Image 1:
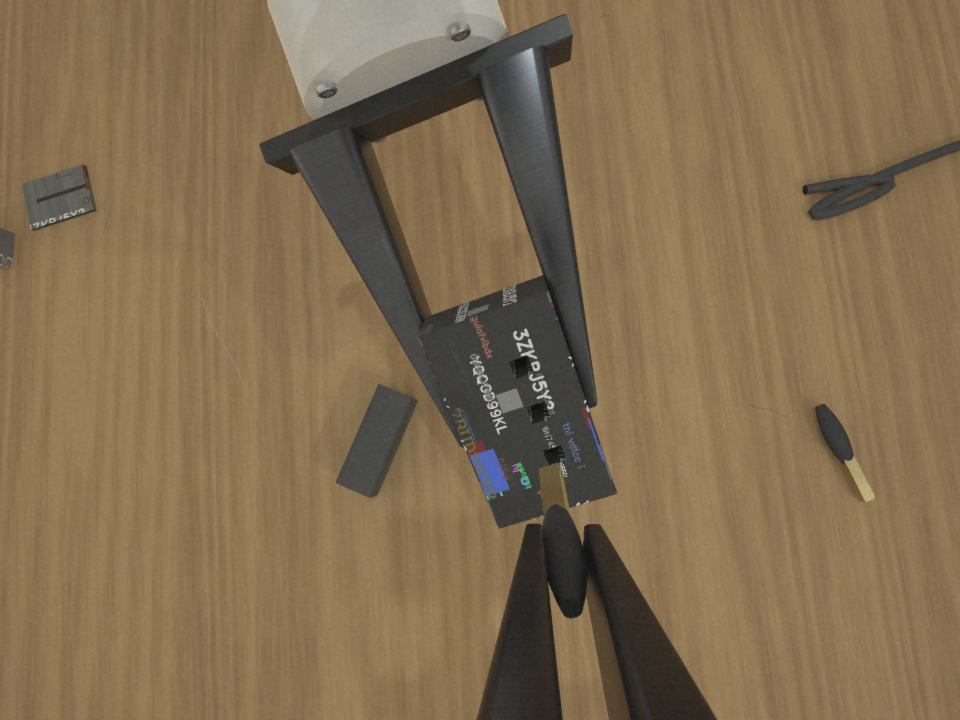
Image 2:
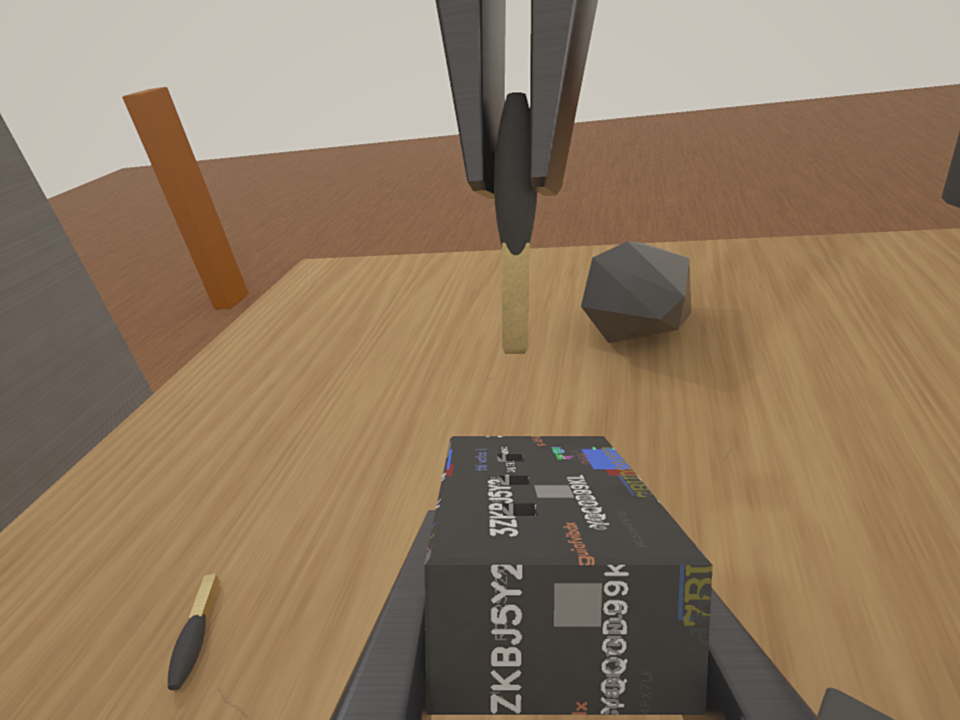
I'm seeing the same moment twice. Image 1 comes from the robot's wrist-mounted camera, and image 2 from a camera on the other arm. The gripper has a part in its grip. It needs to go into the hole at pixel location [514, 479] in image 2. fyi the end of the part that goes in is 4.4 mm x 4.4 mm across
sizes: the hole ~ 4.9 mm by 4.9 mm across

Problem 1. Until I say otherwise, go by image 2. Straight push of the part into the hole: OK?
No. Move the part 5.3 mm to the near side. Then slide it straight in.

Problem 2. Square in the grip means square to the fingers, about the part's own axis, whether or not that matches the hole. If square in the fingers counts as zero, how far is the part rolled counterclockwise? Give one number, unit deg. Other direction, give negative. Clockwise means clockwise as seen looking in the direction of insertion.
+20
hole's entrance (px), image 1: [538, 412]
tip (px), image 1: [550, 471]
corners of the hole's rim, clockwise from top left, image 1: [526, 407], [544, 401], [550, 418], [532, 424]
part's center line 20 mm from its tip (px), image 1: [558, 524]
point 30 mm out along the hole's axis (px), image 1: [547, 472]
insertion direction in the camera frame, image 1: [0.04, -0.33, 0.94]
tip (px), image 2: [514, 352]
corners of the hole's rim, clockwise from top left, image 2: [499, 475], [527, 475], [530, 484], [500, 484]
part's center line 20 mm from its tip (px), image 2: [515, 234]
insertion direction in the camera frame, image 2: [0.00, 0.99, 0.12]
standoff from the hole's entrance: 20.7 mm
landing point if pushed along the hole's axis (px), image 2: [513, 469]
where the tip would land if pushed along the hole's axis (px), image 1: [544, 431]

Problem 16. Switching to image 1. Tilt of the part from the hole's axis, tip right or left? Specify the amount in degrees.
0°

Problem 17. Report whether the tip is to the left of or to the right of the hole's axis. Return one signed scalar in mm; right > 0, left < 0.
+0.9
